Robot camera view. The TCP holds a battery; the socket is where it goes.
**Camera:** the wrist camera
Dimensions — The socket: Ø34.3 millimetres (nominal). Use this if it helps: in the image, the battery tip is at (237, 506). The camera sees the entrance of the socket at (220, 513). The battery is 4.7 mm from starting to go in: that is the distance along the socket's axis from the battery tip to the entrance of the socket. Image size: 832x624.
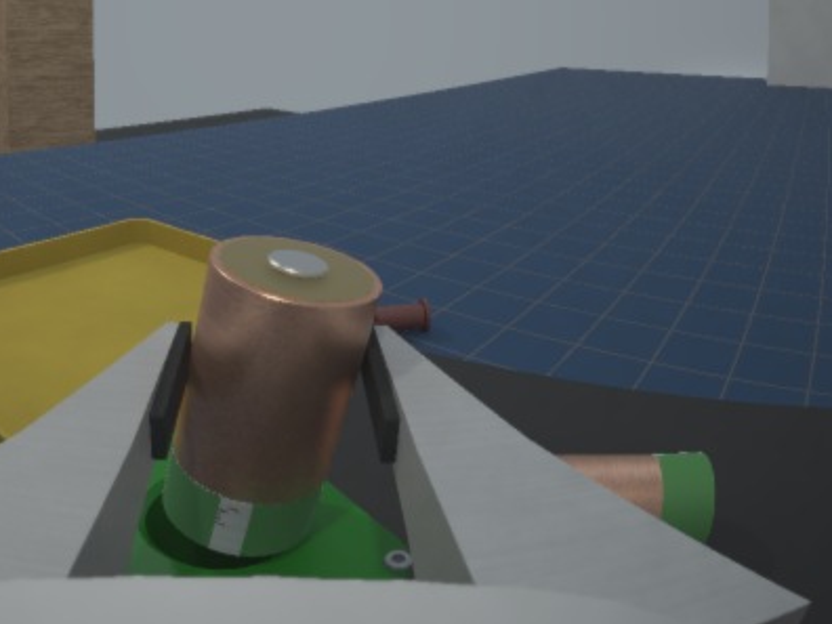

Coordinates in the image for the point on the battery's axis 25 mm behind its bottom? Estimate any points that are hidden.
(259, 421)
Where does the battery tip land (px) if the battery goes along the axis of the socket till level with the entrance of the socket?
(237, 521)
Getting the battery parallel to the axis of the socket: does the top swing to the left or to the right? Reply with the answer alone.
Left
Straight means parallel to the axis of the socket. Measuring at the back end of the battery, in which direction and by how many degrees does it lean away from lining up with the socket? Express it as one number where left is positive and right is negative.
-11°
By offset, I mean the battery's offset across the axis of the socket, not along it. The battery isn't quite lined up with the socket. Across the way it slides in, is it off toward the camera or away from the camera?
toward
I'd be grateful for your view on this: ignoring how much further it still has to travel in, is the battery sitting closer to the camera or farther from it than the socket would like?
closer
